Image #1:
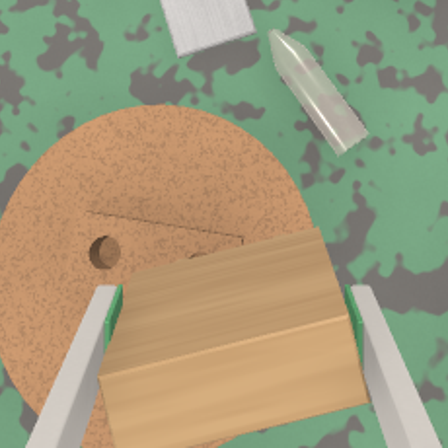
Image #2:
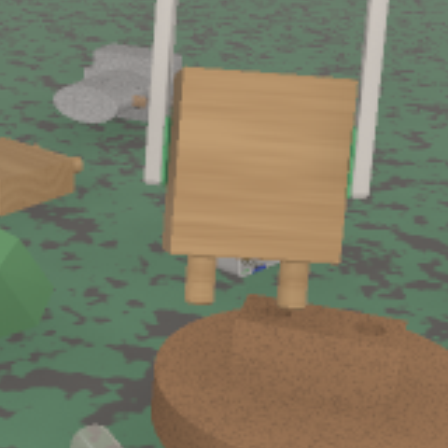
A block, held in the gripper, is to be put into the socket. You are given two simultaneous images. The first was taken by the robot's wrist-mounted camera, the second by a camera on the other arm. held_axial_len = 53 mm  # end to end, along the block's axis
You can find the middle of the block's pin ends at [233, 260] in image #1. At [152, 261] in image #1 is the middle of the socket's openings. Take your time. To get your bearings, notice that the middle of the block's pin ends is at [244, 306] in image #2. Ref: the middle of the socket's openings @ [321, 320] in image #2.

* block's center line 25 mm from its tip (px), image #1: [233, 310]
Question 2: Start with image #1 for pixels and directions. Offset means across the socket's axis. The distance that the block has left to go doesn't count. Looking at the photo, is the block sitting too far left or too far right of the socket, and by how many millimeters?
Too far right, 18.1 mm
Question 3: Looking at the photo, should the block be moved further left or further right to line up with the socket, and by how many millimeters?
Further left, 18.1 mm
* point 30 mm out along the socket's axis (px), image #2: [340, 197]
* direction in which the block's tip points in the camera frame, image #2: [-0.06, 0.99, 0.15]
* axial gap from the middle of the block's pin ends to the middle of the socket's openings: 1.4 mm
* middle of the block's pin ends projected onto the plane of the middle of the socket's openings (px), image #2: [244, 311]
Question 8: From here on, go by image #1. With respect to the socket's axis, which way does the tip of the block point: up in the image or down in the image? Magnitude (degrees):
18° up
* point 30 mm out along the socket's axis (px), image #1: [130, 268]
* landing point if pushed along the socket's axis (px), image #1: [234, 260]
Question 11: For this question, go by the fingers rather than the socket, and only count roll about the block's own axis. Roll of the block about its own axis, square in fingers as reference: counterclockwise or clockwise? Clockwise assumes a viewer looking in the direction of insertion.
counterclockwise
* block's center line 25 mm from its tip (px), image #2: [253, 199]
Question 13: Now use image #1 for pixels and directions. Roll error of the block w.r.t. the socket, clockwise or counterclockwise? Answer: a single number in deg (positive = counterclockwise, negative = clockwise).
23
